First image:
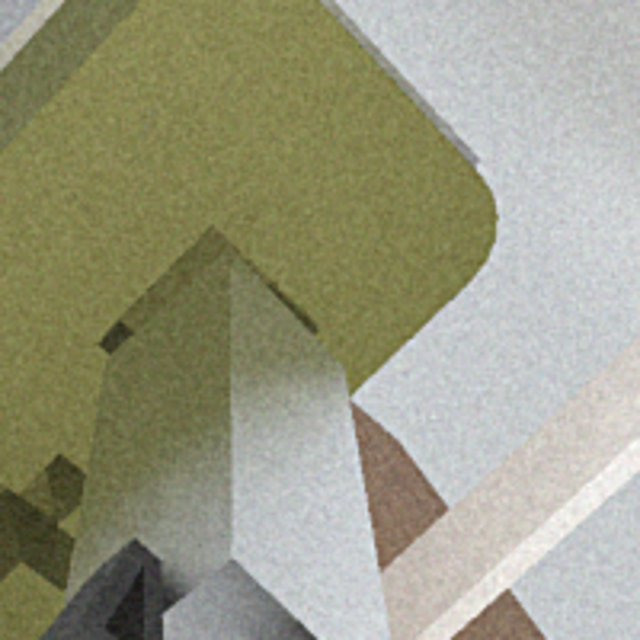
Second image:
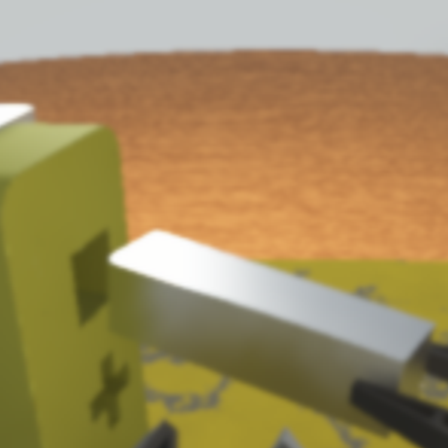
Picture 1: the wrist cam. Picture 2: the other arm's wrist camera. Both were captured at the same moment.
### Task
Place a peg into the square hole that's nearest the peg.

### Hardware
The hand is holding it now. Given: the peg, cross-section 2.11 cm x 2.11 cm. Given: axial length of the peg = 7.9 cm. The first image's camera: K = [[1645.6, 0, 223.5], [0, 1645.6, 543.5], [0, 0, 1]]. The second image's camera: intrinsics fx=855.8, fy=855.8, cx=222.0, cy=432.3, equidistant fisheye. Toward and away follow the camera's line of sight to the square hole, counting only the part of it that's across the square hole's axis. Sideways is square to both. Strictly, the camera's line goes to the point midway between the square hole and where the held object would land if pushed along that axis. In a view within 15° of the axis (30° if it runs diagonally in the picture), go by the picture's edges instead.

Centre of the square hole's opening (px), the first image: (210, 338)
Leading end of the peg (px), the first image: (225, 362)
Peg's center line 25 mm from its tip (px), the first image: (225, 444)
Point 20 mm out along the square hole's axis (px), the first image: (241, 403)
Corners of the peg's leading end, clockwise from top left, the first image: (106, 358), (229, 247), (343, 366), (220, 470)
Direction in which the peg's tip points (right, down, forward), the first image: [0.00, -0.47, 0.88]
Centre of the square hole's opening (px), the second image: (95, 277)
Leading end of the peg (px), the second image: (132, 281)
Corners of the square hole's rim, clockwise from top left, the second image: (71, 257), (109, 227), (117, 294), (81, 329)
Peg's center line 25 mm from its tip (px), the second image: (211, 308)
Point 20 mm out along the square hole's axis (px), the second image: (161, 285)
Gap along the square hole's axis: 12.3 mm
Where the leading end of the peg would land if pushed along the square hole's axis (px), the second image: (92, 276)
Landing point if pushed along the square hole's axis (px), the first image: (206, 324)
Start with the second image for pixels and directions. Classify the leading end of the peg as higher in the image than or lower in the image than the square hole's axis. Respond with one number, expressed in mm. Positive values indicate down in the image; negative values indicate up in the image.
-0.1
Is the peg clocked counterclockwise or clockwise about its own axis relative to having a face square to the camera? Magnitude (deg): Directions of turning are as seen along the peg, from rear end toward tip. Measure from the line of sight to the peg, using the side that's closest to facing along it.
32° counterclockwise
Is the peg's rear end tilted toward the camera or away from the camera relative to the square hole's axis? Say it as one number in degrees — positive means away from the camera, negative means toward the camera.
-6
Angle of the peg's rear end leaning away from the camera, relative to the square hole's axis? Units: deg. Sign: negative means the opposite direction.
-6
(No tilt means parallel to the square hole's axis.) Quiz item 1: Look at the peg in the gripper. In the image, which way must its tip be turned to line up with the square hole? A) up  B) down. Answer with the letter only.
B
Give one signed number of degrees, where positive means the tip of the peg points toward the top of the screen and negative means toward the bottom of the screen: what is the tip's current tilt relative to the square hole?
10
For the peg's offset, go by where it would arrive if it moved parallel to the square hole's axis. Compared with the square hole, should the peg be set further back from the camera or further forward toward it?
Further back
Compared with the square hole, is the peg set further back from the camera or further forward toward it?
Further forward
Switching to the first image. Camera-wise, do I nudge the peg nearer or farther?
farther
